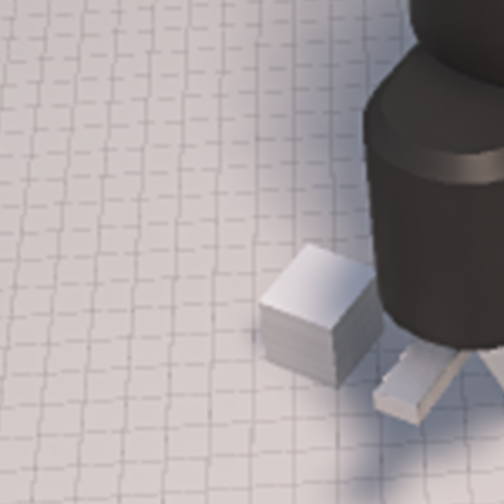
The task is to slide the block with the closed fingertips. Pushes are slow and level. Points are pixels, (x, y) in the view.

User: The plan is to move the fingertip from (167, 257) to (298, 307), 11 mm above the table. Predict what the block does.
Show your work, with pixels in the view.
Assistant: In the view, it goes mostly right.
The center of mass is at (322, 316).
The push's line passes through the center of mass.
Pushing right, through the center of mass, slides it with almost no turn.
Answer: It slides along with almost no turn.
